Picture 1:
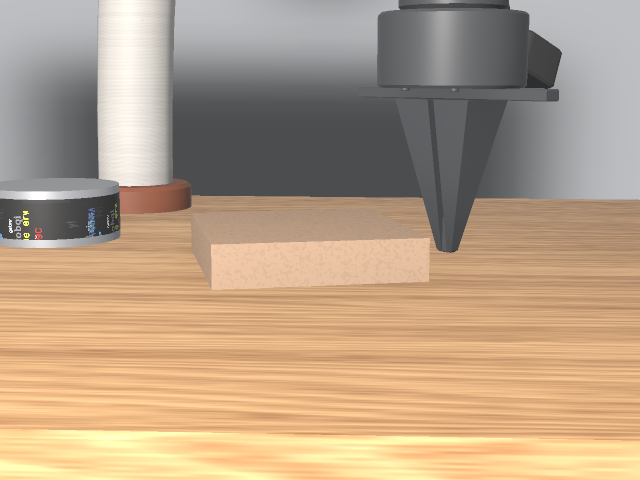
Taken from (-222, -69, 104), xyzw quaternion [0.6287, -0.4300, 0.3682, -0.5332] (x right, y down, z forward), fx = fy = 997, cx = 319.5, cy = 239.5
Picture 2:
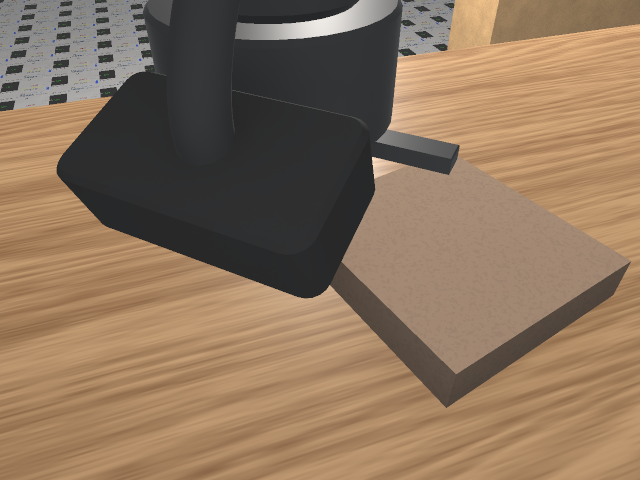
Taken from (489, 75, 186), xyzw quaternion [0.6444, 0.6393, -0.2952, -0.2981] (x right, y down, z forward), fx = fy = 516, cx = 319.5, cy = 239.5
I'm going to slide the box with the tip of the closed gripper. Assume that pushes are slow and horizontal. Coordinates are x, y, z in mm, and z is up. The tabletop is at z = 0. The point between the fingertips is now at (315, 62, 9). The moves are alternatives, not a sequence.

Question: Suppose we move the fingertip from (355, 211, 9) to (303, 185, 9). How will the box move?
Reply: It slides, and turns counterclockwise by about 15° (seen from above).

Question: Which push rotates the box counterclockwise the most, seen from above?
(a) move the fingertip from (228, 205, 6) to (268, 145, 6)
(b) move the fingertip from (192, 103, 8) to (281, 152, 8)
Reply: (a)

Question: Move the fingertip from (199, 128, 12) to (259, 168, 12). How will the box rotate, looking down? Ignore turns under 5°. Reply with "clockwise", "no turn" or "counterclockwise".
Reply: clockwise

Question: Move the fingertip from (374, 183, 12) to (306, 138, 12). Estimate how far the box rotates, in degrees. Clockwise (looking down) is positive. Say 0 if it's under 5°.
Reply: 10

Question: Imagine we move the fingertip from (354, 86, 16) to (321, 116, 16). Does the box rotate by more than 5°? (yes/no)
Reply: no

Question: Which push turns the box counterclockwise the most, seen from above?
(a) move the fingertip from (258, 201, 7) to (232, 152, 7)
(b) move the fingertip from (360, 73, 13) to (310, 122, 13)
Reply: (a)

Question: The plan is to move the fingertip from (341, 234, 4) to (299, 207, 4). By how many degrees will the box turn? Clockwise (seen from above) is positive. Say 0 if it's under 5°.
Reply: -14

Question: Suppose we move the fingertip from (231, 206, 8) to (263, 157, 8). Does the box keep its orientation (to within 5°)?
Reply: No.

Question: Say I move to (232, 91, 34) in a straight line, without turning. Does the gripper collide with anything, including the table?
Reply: Yes.
